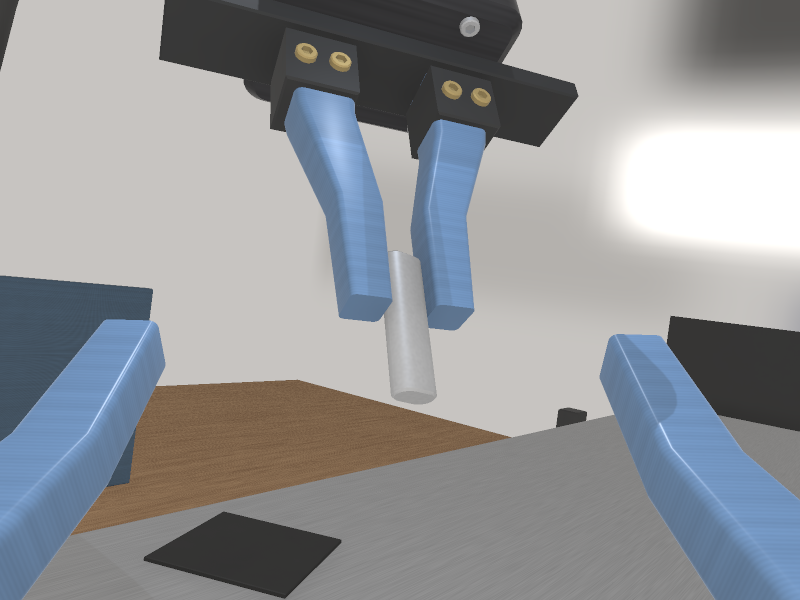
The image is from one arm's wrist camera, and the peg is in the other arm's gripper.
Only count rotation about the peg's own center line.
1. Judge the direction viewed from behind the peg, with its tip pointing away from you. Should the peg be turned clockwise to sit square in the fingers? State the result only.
yes

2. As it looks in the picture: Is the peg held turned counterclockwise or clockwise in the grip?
clockwise
